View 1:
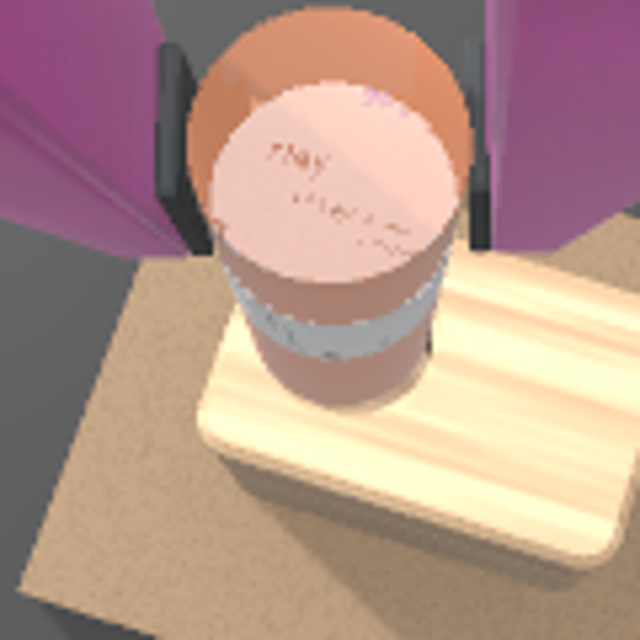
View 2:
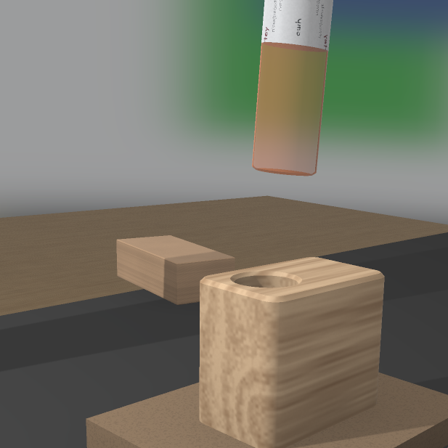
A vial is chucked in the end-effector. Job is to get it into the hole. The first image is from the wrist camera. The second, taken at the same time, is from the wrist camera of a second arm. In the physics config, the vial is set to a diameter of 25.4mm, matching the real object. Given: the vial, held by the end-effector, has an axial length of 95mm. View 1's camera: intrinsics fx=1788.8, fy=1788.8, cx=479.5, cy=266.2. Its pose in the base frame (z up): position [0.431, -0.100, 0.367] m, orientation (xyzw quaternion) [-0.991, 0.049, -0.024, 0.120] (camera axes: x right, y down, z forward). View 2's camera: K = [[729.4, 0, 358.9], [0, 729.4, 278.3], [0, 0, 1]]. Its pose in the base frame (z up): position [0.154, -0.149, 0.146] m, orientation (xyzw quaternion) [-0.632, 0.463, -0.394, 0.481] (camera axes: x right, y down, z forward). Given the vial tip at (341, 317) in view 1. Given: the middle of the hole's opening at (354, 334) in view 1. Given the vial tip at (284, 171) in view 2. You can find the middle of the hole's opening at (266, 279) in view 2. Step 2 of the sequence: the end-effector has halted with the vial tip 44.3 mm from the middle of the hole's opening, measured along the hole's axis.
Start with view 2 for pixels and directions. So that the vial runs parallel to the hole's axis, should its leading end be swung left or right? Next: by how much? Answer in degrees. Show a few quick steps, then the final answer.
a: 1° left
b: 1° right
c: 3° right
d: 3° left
Leading end at (284, 171)
50 mm back along its center line: (295, 39)
If it were straight, that would be at (288, 38)
The difference has a component of 7.6 px right
At about 2.66 px/mm, that's 7.6 / 2.66 = 2.9 mm
Its upper end leans asin(2.9 / 50) = 3° that way, so its leading end points left
Answer: c
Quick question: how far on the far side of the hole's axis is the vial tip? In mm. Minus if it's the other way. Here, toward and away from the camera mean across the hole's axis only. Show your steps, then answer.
Leading end at (284, 171), hole at (266, 279)
Gap along the axis ≈ 44.3 mm
Pushed straight in, it lands at (280, 281)
Its miss has a component of 1.9 px toward the camera
Scale that way ≈ 0.57 px/mm
Offset = 1.9 / 0.57 = 3.3 mm
Answer: -3.3
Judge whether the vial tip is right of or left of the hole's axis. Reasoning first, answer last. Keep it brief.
Leading end at (284, 171), hole at (266, 279)
Gap along the axis ≈ 44.3 mm
Pushed straight in, it lands at (280, 281)
Its miss has a component of 14.5 px right
Scale that way ≈ 2.46 px/mm
Offset = 14.5 / 2.46 = 5.9 mm
Answer: Right
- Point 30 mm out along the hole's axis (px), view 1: (347, 293)
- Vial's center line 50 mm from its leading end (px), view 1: (336, 244)
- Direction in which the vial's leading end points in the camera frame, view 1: [-0.07, 0.19, 0.98]
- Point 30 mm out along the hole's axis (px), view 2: (268, 206)
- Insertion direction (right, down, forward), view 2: [-0.05, 0.97, 0.23]
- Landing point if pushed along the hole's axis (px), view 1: (351, 374)
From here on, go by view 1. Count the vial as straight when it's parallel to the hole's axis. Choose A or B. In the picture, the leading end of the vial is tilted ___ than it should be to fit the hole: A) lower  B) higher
B
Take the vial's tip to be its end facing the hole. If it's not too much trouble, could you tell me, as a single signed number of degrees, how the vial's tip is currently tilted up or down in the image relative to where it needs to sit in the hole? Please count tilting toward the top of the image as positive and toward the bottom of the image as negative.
+3°
